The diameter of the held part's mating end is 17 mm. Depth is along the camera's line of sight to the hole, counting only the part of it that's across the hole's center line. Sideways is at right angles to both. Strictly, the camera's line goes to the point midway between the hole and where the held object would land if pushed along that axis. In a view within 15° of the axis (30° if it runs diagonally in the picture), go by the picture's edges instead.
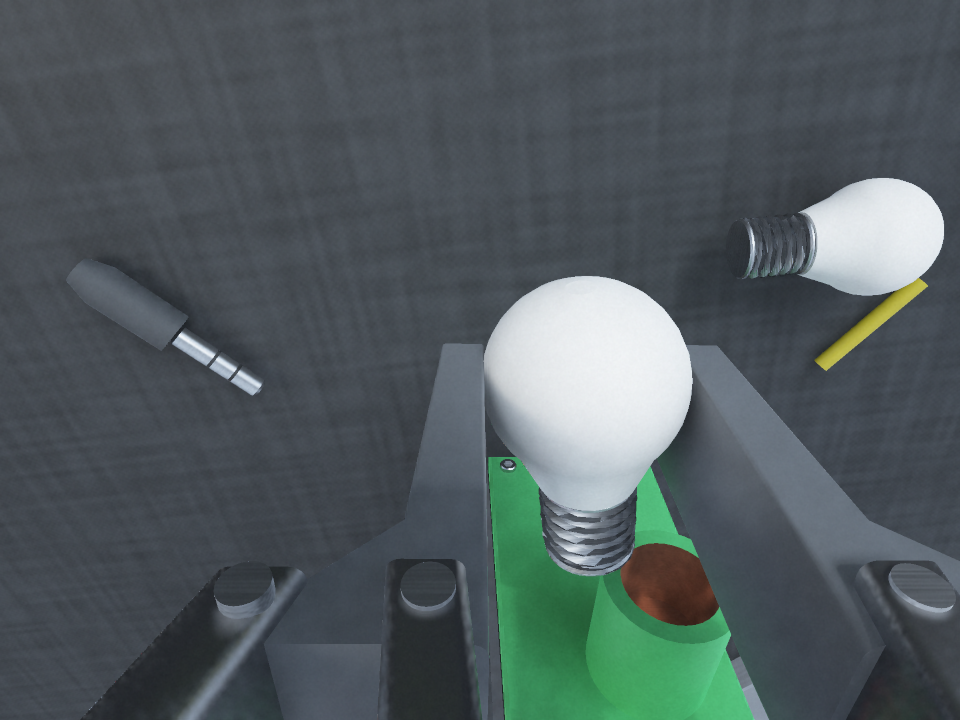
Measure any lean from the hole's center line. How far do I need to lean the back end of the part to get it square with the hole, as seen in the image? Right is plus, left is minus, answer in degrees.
8°

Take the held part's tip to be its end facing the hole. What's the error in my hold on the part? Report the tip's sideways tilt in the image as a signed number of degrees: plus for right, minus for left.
8°

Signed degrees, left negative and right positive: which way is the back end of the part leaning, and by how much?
-8°

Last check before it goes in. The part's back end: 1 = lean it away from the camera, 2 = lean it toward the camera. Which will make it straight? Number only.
1

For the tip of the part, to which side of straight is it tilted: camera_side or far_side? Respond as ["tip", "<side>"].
["tip", "far_side"]

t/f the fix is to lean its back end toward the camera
false

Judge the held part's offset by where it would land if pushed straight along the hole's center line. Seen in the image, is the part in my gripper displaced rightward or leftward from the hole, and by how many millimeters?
Leftward, 15.8 mm

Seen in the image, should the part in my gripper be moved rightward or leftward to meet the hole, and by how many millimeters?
Rightward, 15.8 mm

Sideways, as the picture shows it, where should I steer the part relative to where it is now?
Further right
